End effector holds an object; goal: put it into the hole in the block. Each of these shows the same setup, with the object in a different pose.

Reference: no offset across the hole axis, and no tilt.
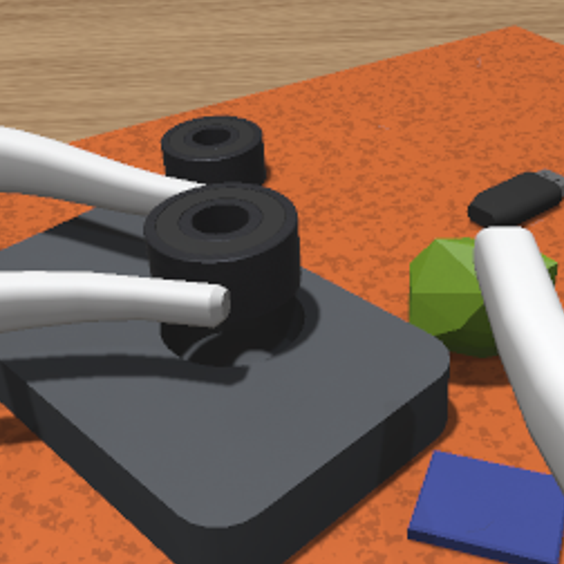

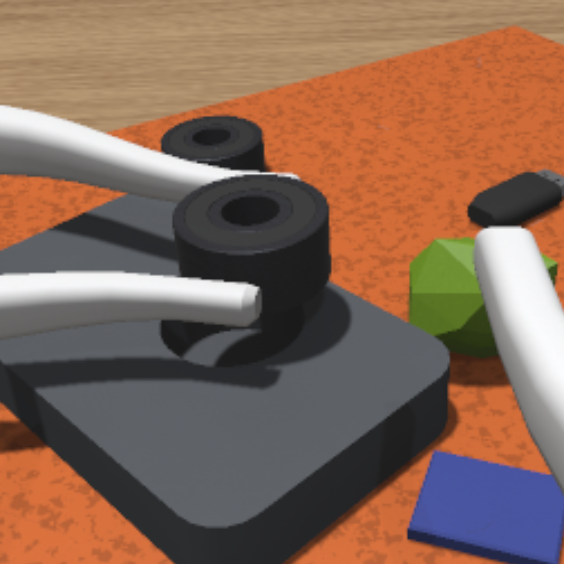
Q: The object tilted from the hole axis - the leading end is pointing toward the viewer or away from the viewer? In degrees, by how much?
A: 0°
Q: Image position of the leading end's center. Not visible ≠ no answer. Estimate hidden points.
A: (256, 271)
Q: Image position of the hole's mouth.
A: (232, 320)

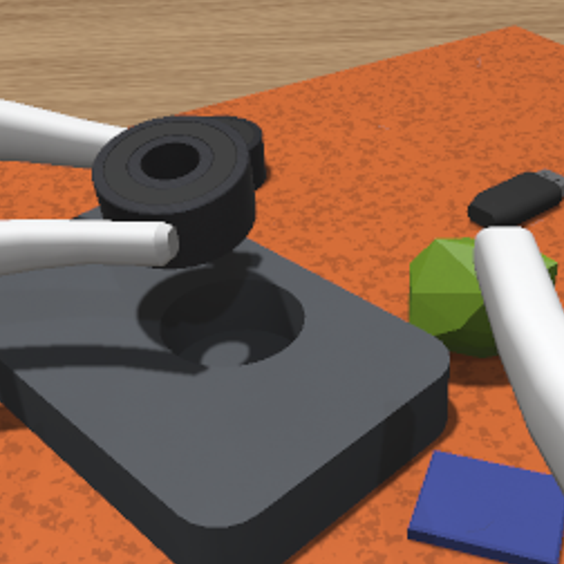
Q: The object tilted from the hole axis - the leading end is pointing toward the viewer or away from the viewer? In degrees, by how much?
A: 11° away
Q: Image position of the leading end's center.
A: (181, 216)
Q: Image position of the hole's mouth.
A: (232, 320)

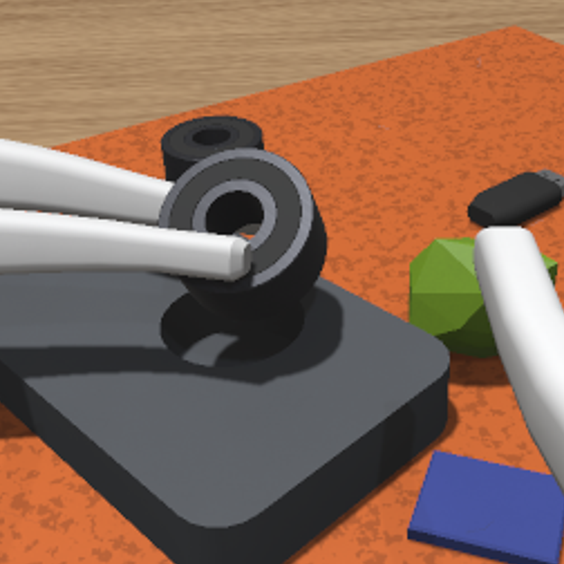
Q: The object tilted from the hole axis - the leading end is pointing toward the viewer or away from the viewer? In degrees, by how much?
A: 31° away
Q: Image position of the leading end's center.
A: (253, 249)
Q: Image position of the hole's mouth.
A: (232, 320)

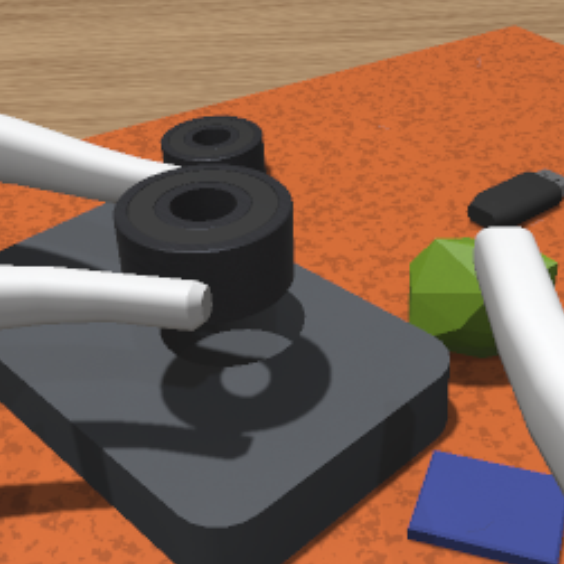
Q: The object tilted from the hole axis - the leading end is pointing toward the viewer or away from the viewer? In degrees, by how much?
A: 0°
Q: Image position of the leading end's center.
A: (209, 273)
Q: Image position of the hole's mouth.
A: (232, 320)

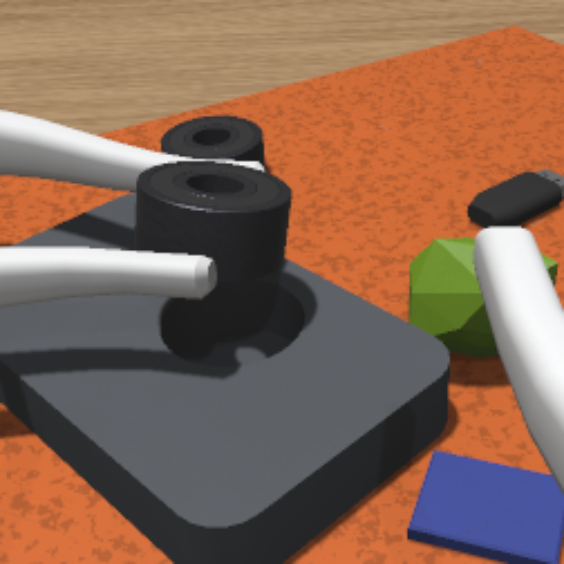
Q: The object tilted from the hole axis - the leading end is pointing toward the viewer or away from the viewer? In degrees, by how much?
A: 9° toward
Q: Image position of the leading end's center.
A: (209, 250)
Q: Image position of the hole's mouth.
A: (232, 320)

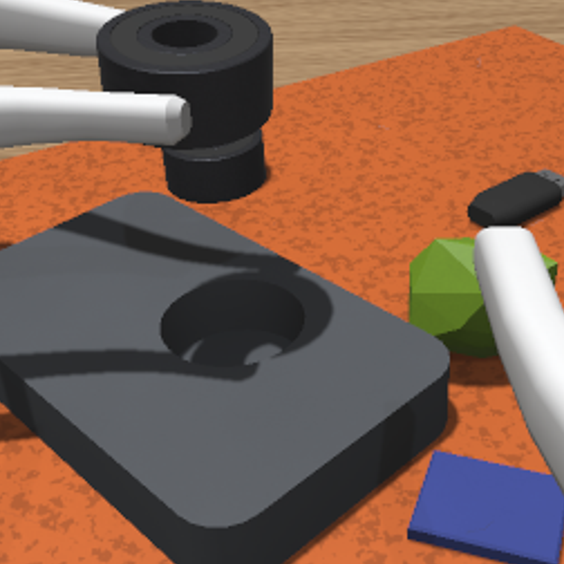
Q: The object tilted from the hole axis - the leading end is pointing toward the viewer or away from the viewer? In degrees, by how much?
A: 5° away
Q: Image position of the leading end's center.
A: (189, 107)
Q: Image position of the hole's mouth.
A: (232, 320)

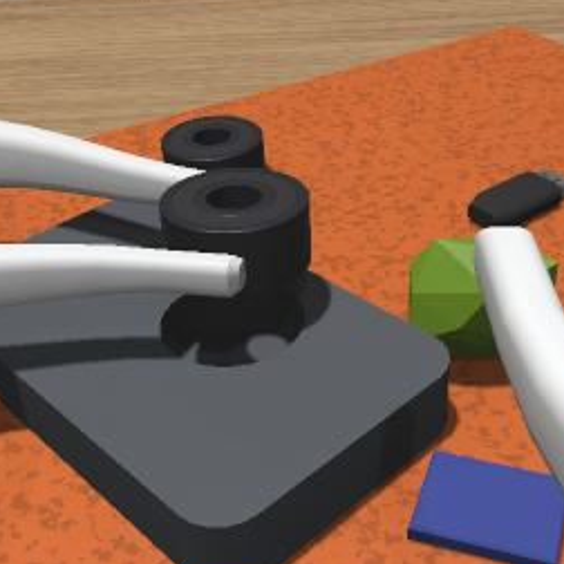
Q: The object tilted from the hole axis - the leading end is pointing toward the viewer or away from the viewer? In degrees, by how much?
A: 4° toward
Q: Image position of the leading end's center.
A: (238, 258)
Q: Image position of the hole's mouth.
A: (232, 320)
